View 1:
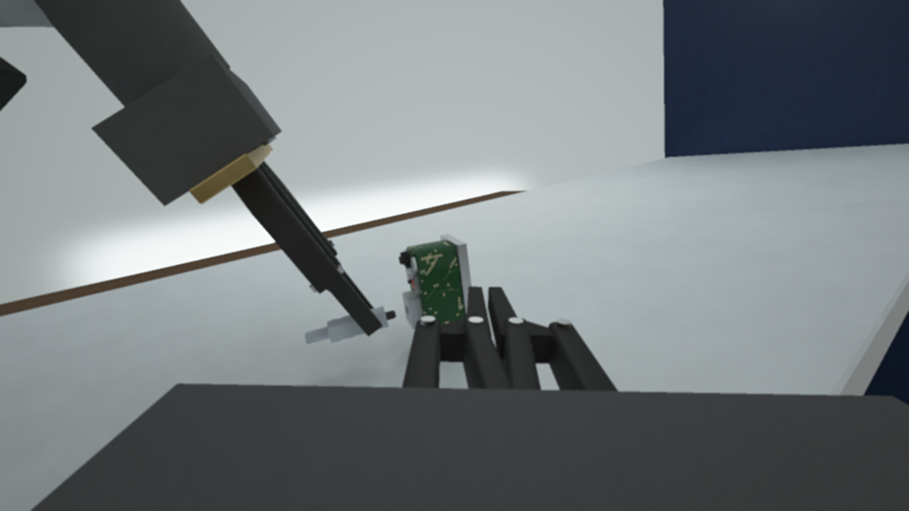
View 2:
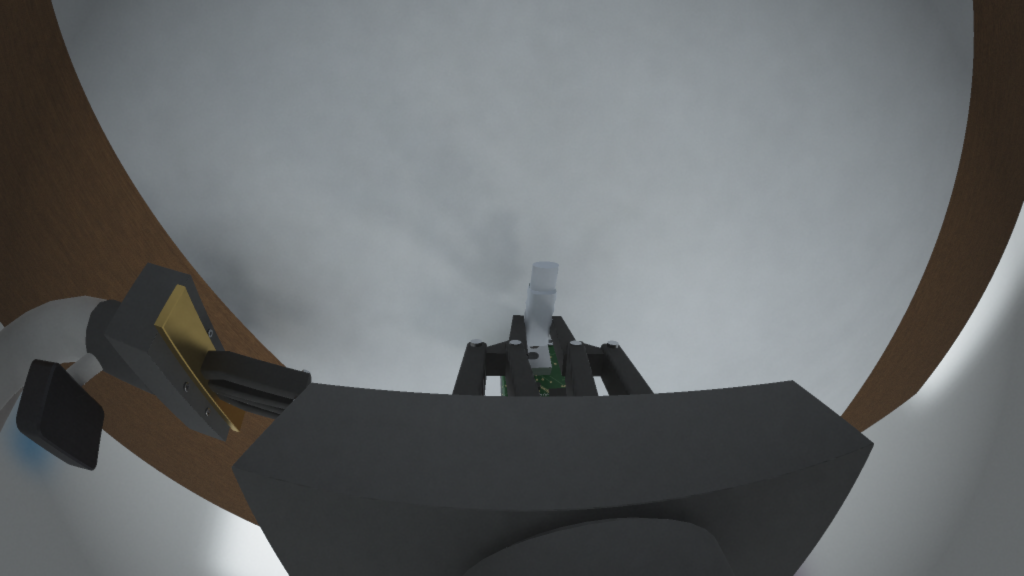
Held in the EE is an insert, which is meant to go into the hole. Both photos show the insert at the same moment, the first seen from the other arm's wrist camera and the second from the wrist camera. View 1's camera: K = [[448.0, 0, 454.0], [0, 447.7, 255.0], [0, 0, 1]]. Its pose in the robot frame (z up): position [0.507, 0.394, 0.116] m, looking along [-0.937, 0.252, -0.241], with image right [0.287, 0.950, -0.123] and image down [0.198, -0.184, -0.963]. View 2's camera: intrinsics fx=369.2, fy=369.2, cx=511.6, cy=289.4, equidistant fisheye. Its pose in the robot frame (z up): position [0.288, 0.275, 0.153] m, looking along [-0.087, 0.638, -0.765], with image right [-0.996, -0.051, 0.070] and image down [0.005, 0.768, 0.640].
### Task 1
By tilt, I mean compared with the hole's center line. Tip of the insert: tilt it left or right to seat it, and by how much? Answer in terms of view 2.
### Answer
Right by 1.6°
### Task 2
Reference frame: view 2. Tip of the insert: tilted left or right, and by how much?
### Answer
Left by 1.6°
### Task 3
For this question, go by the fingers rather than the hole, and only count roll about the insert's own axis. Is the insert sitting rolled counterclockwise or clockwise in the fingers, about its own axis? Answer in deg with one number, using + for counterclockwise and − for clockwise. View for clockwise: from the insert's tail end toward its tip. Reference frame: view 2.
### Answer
6.5
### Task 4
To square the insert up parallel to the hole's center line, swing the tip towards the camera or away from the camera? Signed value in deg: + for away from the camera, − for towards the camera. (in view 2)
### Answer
4.1
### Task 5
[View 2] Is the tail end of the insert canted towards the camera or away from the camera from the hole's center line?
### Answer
away
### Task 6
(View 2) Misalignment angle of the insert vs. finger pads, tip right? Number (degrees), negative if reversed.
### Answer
-2.7
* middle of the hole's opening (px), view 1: (407,310)
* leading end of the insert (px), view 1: (395,313)
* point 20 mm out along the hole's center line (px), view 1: (373,318)
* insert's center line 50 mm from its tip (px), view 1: (308,337)
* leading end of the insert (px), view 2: (533,346)
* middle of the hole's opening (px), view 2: (532,355)
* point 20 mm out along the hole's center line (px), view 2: (535,330)
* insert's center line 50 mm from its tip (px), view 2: (545,266)
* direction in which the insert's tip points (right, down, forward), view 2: [-0.07, 0.81, 0.58]
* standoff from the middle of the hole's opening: 7.1 mm
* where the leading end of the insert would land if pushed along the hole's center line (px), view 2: (532,355)
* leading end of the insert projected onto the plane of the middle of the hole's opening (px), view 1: (407,311)
